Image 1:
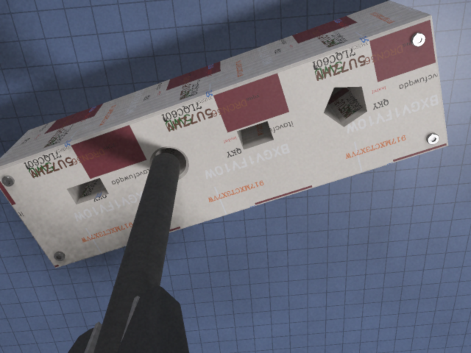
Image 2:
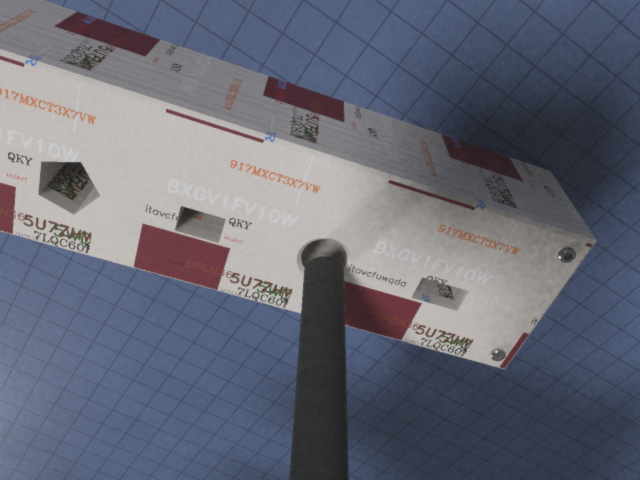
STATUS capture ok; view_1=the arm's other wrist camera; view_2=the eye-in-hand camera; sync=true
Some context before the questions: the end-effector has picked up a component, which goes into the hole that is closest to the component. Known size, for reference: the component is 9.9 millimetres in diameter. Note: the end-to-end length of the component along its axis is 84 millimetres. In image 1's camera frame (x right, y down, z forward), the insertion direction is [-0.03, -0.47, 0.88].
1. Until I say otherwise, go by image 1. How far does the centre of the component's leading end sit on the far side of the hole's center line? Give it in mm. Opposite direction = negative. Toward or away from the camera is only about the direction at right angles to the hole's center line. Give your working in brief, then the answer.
Image 1: leading end at (166, 165), hole at (169, 164)
Image 2: leading end at (323, 272), hole at (324, 260)
Let g be the gap along the axis, d the offset away from image 1's camera, and s the offset to the right in image 1
s ≈ -1.0 mm
In image 1 it looks 0.8 mm out along the axis: 0.46 g + 0.89 d + 0.01 s = 0.8
In image 2 it looks 2.9 mm out along the axis: 0.58 g - 0.5 d - 0.65 s = 2.9
Solving: g = 3.2 mm, d = -0.8 mm
So: -0.8
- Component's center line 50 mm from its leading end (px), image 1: (144, 258)
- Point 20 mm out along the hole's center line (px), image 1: (163, 192)
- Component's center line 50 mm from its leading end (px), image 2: (319, 439)
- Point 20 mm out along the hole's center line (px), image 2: (322, 312)
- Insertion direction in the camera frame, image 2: [0.02, -0.55, 0.84]
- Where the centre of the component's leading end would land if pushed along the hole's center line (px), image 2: (324, 264)
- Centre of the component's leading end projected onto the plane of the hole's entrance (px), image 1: (167, 161)
